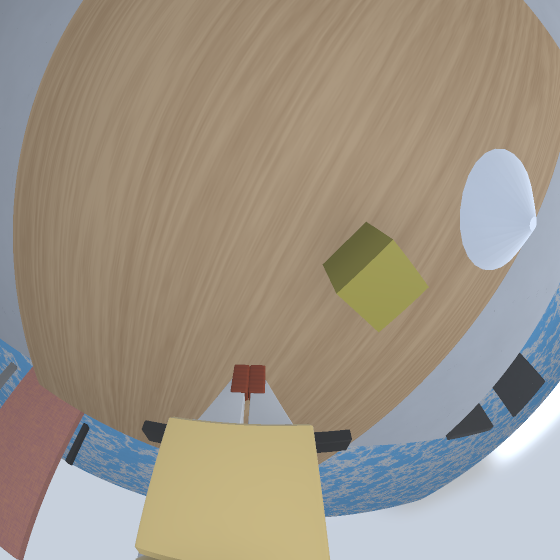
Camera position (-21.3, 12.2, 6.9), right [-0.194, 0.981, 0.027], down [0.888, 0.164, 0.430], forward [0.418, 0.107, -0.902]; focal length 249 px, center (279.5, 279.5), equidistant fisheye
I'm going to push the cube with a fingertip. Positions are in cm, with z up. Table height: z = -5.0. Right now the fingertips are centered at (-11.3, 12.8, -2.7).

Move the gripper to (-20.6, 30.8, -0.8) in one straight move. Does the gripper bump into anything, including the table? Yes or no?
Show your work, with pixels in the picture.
Path of the gripper's tip: (250, 369) to (552, 284)
Height above the table: 2.3 cm to 4.2 cm
Nothing is in the way.
Answer: No
